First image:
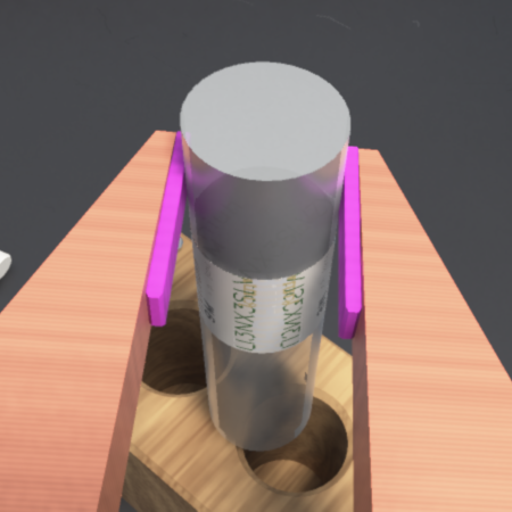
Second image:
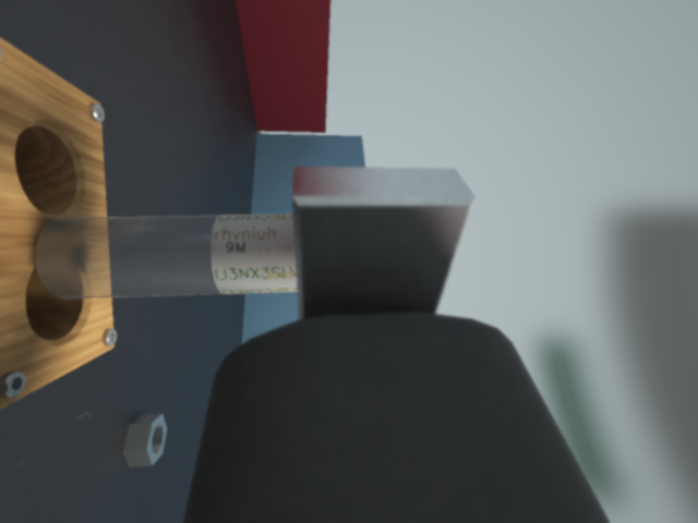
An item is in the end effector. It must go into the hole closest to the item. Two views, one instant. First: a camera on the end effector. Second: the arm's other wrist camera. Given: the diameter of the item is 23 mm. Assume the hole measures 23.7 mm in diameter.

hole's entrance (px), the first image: (296, 437)
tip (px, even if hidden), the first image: (260, 404)
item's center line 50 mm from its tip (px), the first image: (263, 278)
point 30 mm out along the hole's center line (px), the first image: (309, 369)
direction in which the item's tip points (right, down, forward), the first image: [-0.07, 0.61, 0.79]
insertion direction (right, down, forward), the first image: [-0.11, 0.63, 0.77]
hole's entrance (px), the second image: (63, 297)
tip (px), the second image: (64, 258)
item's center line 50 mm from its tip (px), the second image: (244, 254)
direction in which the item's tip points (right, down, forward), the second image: [-1.00, 0.03, -0.07]
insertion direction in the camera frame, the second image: [-0.99, 0.02, -0.12]
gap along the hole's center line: 0.7 mm
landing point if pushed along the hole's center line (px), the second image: (62, 258)
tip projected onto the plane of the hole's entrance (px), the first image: (260, 405)
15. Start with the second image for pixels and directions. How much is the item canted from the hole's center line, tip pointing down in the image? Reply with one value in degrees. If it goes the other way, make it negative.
0
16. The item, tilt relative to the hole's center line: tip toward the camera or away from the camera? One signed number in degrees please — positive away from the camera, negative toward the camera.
3
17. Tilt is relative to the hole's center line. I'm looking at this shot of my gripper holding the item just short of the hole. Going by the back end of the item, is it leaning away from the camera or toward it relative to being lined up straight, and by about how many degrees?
Toward the camera, 3°
